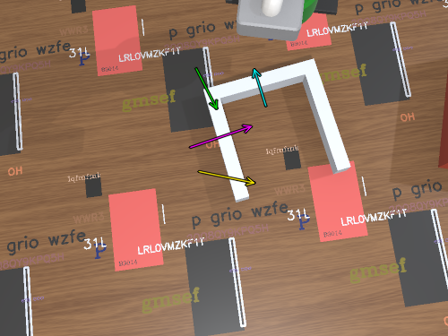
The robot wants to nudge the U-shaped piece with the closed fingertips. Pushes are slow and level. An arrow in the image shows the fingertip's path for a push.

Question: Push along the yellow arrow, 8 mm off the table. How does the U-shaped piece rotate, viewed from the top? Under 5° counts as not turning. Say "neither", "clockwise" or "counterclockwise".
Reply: counterclockwise
